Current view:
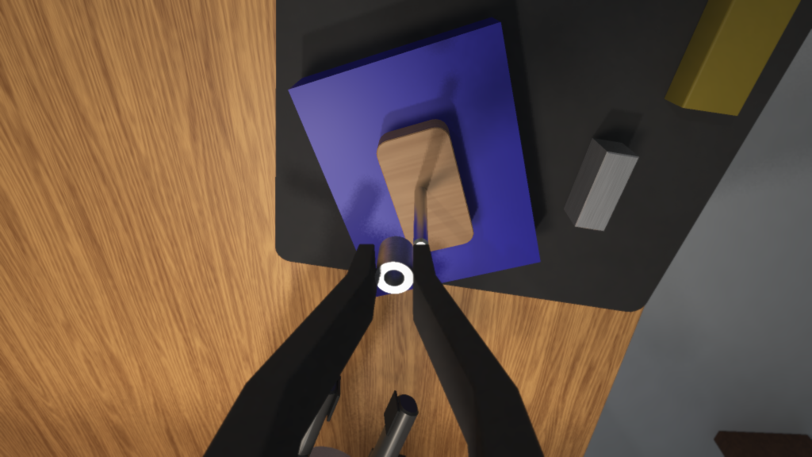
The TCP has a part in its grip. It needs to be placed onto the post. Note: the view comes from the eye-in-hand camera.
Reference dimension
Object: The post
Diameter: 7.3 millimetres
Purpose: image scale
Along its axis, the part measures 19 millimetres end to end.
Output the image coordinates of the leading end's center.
(396, 250)
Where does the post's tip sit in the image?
(420, 246)
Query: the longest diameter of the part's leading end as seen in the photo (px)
35
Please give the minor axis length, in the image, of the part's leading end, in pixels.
29
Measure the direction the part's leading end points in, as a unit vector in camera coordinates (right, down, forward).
[0.04, -0.51, 0.86]
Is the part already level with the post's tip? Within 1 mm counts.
no
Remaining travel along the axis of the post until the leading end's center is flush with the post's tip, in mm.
17 mm
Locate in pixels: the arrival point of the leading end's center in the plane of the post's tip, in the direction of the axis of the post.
(398, 230)
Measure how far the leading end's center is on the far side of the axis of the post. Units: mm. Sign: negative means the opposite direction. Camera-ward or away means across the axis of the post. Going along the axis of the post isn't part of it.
-8
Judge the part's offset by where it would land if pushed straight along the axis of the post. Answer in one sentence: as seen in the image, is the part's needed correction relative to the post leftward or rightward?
Its needed correction is rightward.
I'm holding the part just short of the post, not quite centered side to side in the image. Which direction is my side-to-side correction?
Rightward.
